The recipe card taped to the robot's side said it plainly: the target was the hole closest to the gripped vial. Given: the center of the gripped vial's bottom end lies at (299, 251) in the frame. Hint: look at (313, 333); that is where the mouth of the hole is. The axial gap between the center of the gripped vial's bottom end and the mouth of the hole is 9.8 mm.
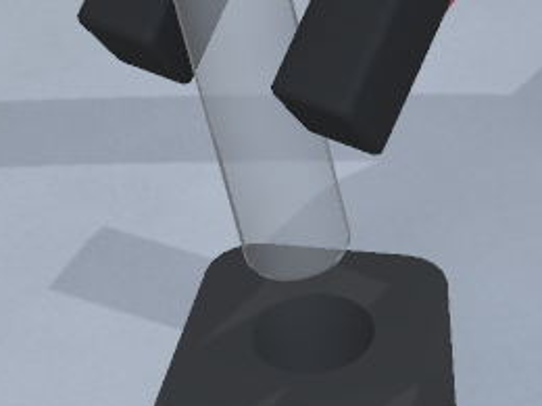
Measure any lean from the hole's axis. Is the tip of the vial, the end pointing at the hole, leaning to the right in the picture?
Yes
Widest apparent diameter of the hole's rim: 124 px
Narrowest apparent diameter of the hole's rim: 79 px
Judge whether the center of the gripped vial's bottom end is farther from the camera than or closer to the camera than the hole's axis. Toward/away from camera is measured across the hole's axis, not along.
Farther
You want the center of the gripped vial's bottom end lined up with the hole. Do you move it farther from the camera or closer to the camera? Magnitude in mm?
Closer, 3 mm
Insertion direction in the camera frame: [0.03, 0.71, 0.71]
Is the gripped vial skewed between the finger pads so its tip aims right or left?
Right
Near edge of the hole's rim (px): (317, 373)
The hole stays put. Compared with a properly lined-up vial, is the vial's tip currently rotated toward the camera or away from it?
The tip is rotated 4.7° toward the camera.
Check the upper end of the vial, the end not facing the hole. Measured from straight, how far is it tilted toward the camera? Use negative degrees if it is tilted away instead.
-4.7°
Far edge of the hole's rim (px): (308, 294)
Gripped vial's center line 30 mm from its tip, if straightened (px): (275, 28)
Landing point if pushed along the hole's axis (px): (306, 319)
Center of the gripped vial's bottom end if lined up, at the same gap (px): (305, 265)
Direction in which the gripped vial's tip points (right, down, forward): [0.17, 0.74, 0.65]
